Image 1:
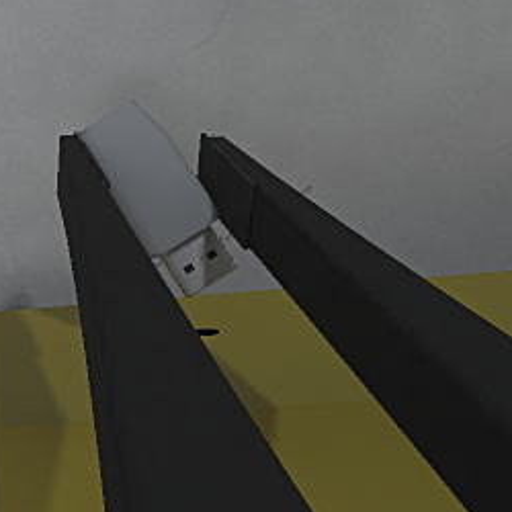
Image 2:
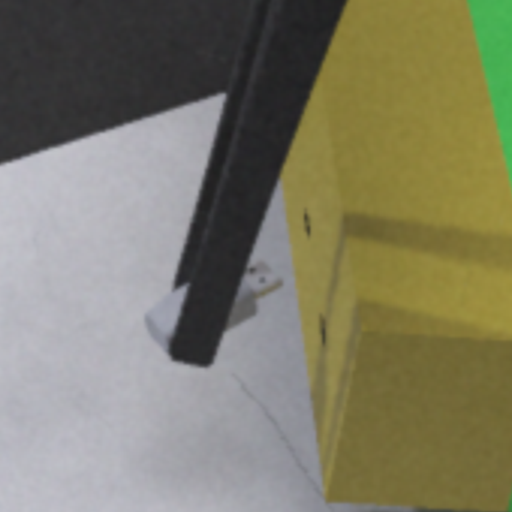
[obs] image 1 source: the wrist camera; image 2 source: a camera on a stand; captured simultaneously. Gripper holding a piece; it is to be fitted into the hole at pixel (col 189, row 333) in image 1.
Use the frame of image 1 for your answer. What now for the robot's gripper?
Tilt the piece's rear end 30 degrees to the right and 11 degrees nearer to the camera, pivoting on its tip. Move the piece 0.3 cm to the left and 1.3 cm further from the camera. Then push it straight in.
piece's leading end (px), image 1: (212, 282)
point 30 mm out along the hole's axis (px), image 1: (180, 137)
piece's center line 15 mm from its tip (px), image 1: (150, 189)
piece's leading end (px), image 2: (272, 272)
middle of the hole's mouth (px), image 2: (322, 329)
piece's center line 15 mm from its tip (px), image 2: (208, 306)
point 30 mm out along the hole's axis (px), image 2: (174, 320)
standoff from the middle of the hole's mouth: 1.2 cm
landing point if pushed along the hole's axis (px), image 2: (333, 276)
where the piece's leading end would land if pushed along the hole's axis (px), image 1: (216, 368)
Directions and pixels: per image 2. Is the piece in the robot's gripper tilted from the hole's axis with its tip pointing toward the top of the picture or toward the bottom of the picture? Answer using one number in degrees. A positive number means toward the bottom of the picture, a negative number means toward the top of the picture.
-30
